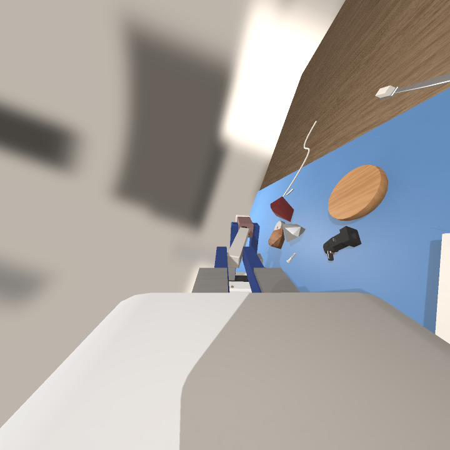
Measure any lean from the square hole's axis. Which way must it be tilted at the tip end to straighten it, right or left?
left

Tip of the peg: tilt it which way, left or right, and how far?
14° to the left

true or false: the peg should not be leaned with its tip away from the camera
true

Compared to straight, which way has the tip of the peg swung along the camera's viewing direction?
Away from the camera

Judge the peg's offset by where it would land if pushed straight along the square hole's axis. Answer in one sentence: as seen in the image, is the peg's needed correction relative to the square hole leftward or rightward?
Its needed correction is rightward.
